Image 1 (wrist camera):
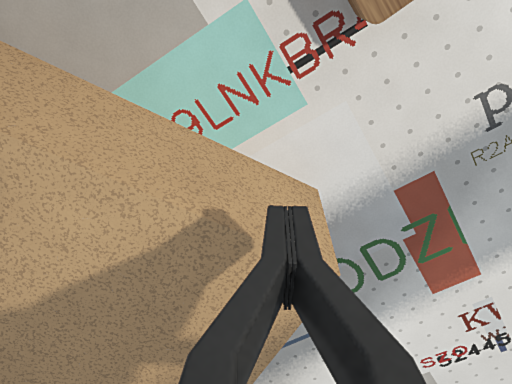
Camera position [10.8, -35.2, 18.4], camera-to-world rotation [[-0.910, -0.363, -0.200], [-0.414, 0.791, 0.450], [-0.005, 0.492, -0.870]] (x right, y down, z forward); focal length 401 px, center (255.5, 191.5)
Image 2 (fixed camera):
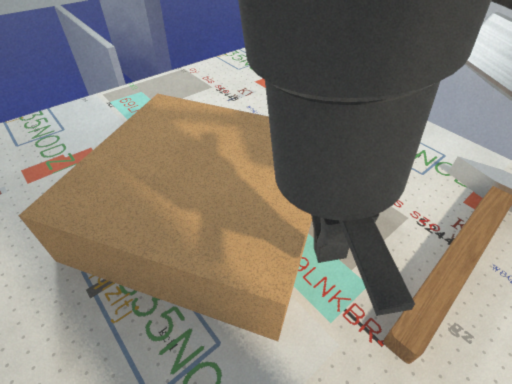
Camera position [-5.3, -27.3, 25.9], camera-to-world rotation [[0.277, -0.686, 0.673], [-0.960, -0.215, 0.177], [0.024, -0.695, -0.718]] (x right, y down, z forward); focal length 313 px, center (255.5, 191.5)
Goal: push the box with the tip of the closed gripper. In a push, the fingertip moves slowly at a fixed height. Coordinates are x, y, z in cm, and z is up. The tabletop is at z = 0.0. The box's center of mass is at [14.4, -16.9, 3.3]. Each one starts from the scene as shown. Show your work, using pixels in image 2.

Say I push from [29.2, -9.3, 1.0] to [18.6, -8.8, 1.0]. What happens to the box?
Center of mass: [205, 191]
Path: [196, 120] to [156, 167]
Looking along the push, its line passes 8.3 cm right of the center of mass.
Pushing on the right turns it counterclockwise.
Answer: It slides, and turns counterclockwise by about 25° (seen from above).

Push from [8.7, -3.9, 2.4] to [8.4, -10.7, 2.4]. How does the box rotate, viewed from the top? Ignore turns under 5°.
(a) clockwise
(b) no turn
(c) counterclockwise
Center of mass: [205, 191]
Path: [59, 209] to [118, 228]
Looking along the push, its line passes 6.3 cm right of the center of mass.
Pushing on the right turns it counterclockwise.
Answer: c

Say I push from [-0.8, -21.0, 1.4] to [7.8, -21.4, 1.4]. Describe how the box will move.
Center of mass: [205, 191]
Path: [177, 373] to [225, 269]
Looking along the push, its line passes 4.8 cm right of the center of mass.
Pushing on the right turns it counterclockwise.
Answer: It slides, and turns counterclockwise by about 10° (seen from above).

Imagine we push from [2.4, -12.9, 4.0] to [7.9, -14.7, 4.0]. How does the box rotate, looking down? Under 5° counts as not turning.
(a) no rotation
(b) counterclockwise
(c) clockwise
Center of mass: [205, 191]
Path: [92, 283] to [151, 232]
The line of the push goes through the center of mass.
That leaves almost no lever to turn it.
Answer: a
